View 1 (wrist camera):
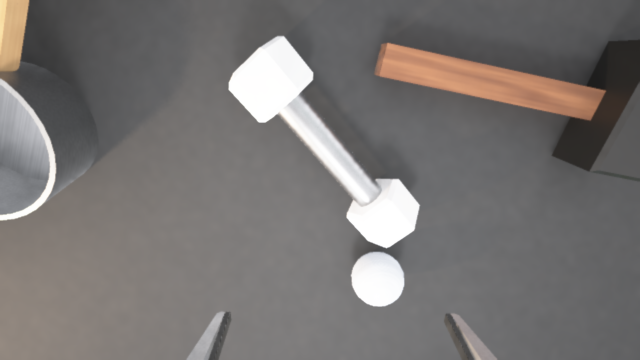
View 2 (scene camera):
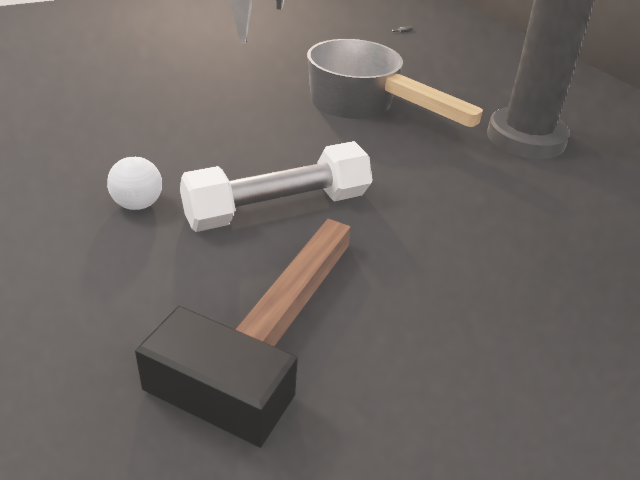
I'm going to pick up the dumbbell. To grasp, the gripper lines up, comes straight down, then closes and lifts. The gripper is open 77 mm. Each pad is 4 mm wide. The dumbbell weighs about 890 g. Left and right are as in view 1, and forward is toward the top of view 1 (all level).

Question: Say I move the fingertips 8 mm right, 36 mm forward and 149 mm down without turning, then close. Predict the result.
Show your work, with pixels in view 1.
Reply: Open fingertips: (286, 126) and (387, 128)
Their height above the table: 19 mm
Way in: clear.
The fingers overlap it by 16 mm from their tips.
Width at the pads: 30 mm
Once gripped, the pads press on it about 30° from head-on.
Weight: about 890 g
Center of mass: (331, 151), 24 mm horizontally from the middle of where it's gripped
That's more twist than the pads can resist.
Answer: It swings in the fingers, since they grip too far from its center of mass.
